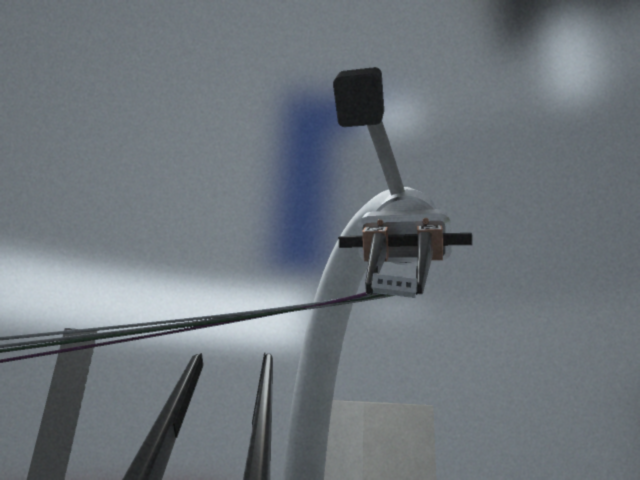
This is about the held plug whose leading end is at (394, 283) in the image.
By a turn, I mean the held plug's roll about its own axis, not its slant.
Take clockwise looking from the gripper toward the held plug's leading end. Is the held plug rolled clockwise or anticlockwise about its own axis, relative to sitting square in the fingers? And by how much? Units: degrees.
Anticlockwise, 7°
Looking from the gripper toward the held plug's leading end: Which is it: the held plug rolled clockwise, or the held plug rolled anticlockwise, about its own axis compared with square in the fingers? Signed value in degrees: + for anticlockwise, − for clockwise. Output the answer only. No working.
7
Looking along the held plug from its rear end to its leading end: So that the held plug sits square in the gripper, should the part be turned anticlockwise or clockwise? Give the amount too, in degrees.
Clockwise, 7°
